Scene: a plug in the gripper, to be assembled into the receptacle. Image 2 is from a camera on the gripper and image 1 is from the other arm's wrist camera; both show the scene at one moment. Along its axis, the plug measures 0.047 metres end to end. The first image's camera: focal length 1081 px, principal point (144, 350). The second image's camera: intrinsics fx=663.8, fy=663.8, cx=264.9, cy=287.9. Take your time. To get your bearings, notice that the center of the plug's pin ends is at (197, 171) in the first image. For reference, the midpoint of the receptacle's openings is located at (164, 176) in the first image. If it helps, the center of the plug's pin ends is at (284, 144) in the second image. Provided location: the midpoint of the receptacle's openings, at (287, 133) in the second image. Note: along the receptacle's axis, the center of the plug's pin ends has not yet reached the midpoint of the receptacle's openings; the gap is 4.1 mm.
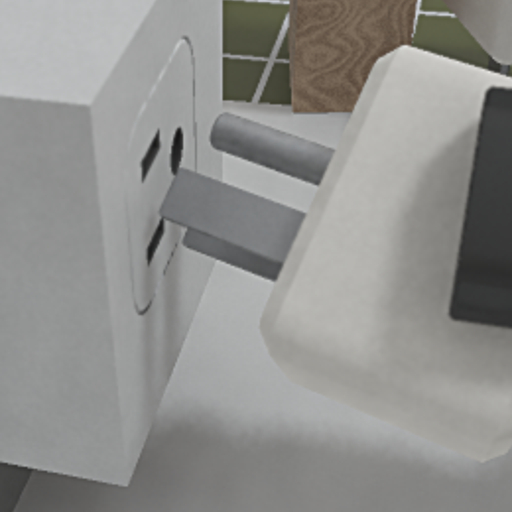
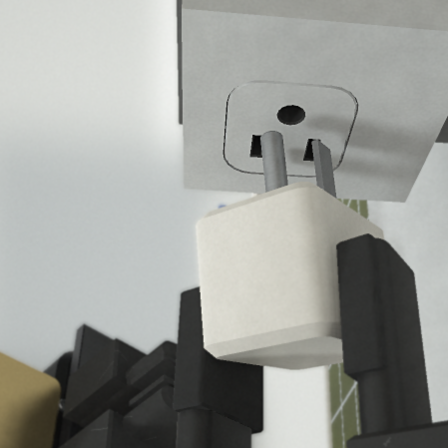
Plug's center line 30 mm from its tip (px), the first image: (425, 255)
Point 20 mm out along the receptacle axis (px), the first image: (322, 195)
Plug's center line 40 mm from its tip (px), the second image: (304, 321)
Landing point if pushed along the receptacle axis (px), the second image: (284, 130)
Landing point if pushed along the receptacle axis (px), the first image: (166, 167)
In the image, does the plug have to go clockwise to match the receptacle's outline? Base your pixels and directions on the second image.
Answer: Yes.
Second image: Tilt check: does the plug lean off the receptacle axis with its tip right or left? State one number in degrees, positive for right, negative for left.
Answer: -5
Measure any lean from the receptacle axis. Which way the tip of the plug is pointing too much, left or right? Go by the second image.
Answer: It points too much to the left.
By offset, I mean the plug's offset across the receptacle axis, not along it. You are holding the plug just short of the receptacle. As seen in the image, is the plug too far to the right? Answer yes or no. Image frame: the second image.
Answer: No
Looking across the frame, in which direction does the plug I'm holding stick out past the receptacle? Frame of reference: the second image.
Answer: To the left.
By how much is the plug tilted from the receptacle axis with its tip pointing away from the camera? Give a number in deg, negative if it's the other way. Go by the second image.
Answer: -13
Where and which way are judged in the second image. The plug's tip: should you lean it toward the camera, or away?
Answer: away
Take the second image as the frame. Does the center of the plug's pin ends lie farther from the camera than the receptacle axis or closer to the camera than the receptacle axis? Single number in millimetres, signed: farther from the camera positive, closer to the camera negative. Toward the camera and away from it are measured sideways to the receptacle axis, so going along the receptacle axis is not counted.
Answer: -0.9
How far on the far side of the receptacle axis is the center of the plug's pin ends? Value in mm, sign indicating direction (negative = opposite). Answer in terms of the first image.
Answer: 0.2
